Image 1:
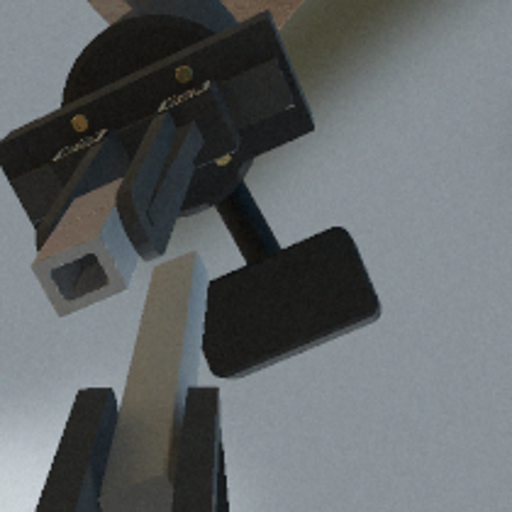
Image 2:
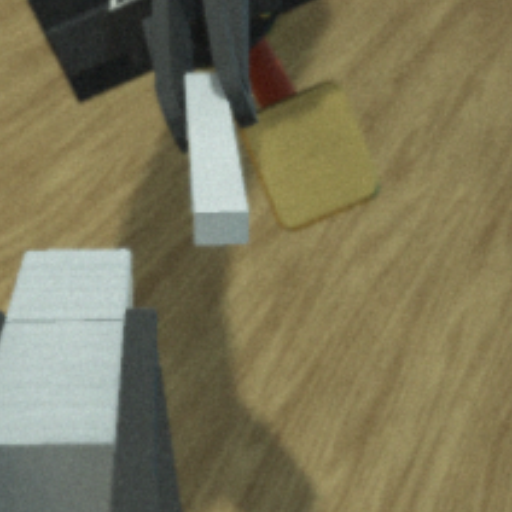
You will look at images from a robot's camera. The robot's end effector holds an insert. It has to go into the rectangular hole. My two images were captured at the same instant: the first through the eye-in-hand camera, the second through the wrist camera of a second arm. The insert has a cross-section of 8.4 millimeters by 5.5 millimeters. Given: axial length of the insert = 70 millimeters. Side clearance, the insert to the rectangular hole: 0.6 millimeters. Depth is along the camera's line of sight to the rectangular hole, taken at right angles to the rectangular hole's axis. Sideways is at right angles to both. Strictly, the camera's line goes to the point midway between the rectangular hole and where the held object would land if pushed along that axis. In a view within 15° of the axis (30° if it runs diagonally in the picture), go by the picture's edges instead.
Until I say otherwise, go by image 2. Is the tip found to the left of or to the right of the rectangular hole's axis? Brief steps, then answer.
Tip at (221, 228), rectangular hole at (80, 287)
Gap along the axis ≈ 13.9 mm
Pushed straight in, it lands at (226, 266)
Its miss has a component of 146.0 px right
Scale that way ≈ 7.09 px/mm
Offset = 146.0 / 7.09 = 20.6 mm
Answer: Right
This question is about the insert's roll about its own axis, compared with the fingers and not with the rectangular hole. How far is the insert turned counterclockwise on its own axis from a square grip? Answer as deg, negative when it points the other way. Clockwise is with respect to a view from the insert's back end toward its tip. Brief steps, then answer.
Across its tip, its midline runs from (194, 229) to (249, 227)
Square in the fingers, that would run from (196, 238) to (247, 218)
So it's rolled about 22° counterclockwise
Answer: 22
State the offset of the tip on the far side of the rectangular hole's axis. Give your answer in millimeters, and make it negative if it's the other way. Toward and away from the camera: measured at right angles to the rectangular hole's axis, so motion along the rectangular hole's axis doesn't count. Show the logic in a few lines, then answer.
Image 2: tip at (221, 228), rectangular hole at (80, 287)
Image 1: tip at (181, 272), rectangular hole at (79, 277)
Let g be the gap along the axis, d the offset away from image 2's camera, and s the offset to the right in image 2
s ≈ 20.6 mm
In image 2 it looks 12.5 mm out along the axis: 0.45 g - 0.88 d + 0.14 s = 12.5
In image 1 it looks 14.7 mm across the axis (right is positive): -0.83 d + 0.56 s = 14.7
Solving: g = 13.9 mm, d = -3.8 mm
Answer: -3.8
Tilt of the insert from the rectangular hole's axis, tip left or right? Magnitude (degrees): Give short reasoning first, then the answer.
Tip at (221, 228)
50 mm back along its center line: (208, 118)
If it were straight, that would be at (208, 128)
The difference has a component of 1.2 px left
At about 5.1 px/mm, that's 1.2 / 5.1 = 0.2 mm
Its back end leans asin(0.2 / 50) = 0° that way
Answer: 0°
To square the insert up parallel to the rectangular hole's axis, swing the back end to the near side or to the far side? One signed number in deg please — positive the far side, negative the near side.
2
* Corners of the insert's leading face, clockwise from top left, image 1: (151, 267), (196, 249), (210, 277), (165, 295)
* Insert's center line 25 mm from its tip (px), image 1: (170, 333)
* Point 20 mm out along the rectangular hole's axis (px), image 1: (59, 317)
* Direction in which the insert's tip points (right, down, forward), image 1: [0.01, -0.46, 0.89]
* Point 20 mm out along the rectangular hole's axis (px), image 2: (89, 232)
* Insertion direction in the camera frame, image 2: [0.02, 0.47, -0.88]
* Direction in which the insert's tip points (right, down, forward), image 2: [0.02, 0.50, -0.86]
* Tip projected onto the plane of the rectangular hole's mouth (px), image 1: (187, 248)
